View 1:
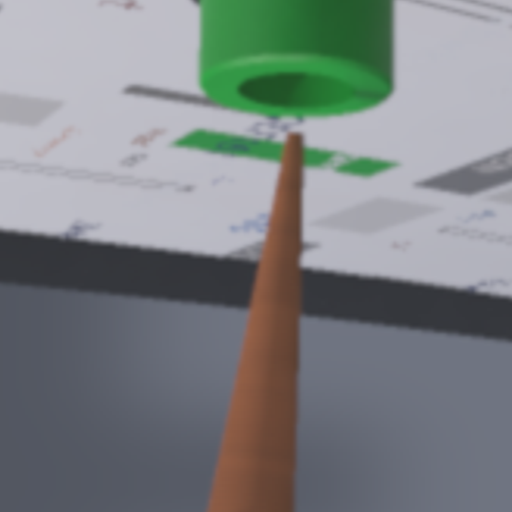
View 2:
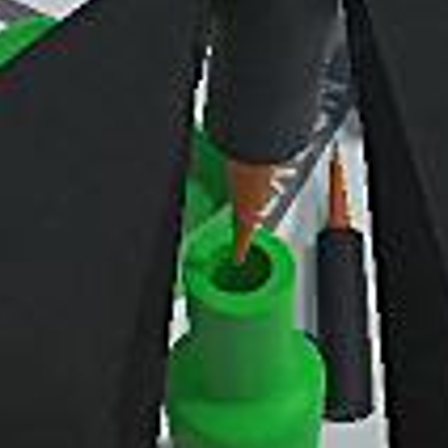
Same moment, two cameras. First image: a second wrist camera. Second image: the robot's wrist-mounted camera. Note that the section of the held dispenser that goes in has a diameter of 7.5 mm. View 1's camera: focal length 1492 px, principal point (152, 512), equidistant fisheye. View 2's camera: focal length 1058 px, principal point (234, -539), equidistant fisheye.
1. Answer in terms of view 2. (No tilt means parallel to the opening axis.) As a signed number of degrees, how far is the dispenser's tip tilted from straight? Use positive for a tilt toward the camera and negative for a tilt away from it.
-2°

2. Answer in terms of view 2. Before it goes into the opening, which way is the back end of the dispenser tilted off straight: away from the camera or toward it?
The back end is tilted 2° toward the camera.

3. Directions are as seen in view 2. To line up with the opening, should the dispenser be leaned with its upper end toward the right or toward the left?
Its upper end should be leaned toward the left.

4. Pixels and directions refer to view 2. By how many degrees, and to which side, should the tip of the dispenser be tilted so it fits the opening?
5° to the right

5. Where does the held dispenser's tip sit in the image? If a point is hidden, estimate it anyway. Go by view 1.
(295, 134)

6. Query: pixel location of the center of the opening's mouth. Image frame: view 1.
(296, 91)

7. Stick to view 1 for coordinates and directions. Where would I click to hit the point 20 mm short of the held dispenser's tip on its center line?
(268, 372)

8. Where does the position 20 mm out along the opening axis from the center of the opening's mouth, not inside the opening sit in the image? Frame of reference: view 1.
(291, 326)

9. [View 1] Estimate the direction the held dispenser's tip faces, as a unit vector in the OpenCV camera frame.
[0.13, -0.99, 0.05]

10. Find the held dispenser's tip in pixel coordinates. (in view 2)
(238, 259)

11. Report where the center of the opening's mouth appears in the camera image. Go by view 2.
(238, 267)

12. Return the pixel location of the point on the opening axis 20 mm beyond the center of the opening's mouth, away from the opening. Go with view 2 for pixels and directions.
(235, 197)

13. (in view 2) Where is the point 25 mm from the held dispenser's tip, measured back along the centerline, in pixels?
(251, 170)

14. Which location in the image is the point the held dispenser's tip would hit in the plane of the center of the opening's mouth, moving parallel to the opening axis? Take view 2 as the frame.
(238, 272)

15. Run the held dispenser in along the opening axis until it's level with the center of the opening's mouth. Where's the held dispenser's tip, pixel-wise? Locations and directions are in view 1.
(296, 87)

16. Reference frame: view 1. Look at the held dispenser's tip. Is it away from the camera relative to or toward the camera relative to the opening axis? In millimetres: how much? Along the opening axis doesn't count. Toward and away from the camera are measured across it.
1.0 mm toward
